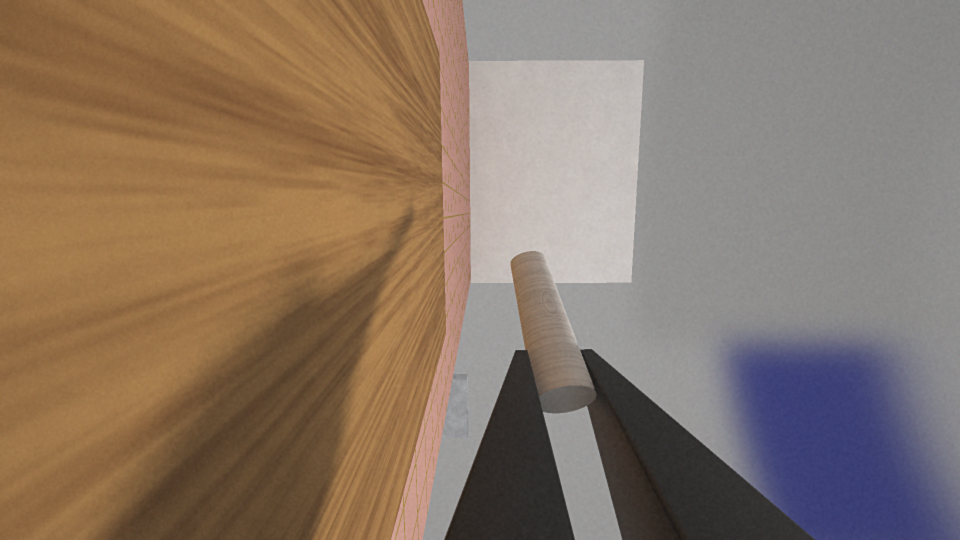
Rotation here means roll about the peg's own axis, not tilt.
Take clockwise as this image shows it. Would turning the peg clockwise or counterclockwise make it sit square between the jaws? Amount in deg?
Clockwise, 14°
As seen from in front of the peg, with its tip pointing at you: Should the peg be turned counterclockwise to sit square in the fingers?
Yes
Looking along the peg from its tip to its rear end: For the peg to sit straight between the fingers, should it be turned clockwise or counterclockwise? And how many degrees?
Counterclockwise, 14°
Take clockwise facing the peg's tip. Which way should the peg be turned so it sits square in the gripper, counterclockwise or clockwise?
Counterclockwise
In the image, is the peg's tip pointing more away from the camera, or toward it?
Away
